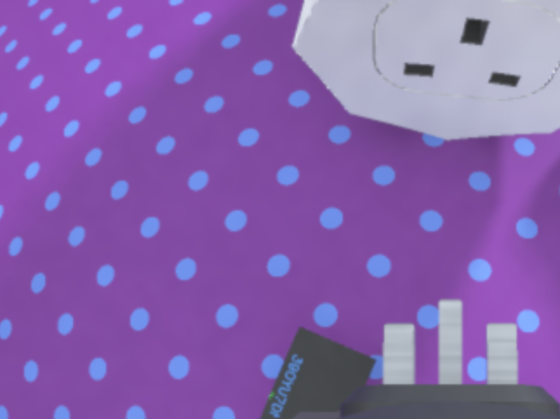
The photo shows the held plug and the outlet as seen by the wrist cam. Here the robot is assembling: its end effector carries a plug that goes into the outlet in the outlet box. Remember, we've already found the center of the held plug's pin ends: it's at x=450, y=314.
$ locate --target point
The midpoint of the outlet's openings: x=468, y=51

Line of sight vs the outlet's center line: 49°
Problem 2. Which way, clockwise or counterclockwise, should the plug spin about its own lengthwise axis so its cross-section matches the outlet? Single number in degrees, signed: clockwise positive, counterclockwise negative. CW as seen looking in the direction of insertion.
8
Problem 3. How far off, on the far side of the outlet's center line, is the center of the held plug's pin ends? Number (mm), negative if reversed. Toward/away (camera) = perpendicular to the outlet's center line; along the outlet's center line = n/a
1
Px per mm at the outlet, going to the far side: 2.5
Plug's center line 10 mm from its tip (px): x=450, y=363
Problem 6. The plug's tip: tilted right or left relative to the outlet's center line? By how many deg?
Left, 2°
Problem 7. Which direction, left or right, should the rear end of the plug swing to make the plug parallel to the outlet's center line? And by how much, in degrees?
Left, 2°
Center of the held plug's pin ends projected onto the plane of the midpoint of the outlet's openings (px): x=458, y=52
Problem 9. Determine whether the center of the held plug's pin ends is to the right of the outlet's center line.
No
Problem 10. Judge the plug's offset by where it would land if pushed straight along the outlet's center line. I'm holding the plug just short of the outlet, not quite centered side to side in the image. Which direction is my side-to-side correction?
Rightward.
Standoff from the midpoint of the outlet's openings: 66 mm
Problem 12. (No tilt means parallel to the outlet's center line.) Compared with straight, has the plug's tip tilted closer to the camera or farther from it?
Farther from the camera.
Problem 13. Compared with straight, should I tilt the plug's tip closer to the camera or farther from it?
Closer to the camera.
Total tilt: 3°
